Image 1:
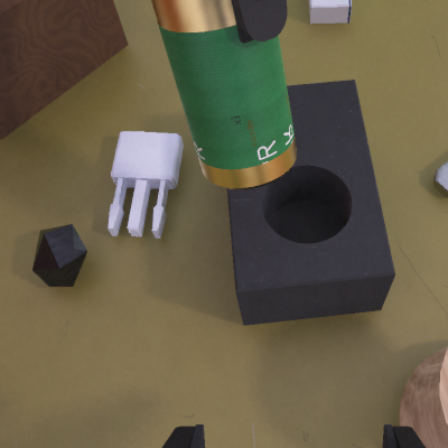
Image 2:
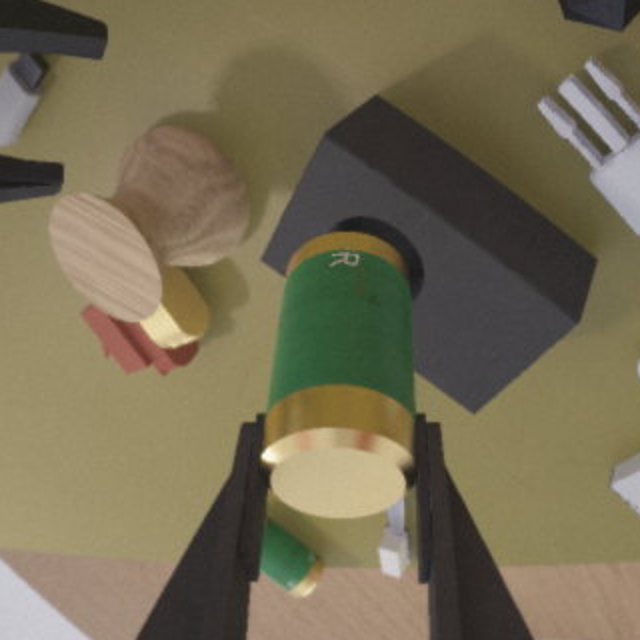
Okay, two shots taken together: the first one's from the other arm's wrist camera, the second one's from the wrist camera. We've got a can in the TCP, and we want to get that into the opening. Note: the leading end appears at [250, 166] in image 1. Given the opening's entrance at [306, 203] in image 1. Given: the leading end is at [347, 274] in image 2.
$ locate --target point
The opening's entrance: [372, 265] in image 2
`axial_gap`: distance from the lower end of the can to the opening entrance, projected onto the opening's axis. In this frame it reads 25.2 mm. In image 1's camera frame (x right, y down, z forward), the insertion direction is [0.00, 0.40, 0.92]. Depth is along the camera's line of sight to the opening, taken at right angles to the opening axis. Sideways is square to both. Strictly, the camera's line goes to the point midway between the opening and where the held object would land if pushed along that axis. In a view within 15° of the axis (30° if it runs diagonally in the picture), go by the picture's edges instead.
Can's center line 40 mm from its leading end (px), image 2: [340, 433]
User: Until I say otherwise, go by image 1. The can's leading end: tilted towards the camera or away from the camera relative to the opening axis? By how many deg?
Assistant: Towards, 23°
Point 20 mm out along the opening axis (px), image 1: [308, 165]
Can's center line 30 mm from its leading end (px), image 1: [225, 54]
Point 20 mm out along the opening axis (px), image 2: [336, 310]
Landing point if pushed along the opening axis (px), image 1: [256, 214]
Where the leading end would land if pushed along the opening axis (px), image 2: [394, 218]
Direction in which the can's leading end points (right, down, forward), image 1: [0.14, 0.71, 0.69]
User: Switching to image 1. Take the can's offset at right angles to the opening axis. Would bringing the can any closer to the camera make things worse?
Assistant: Yes
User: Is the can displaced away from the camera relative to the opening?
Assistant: No
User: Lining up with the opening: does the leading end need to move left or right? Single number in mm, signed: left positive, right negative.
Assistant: -15
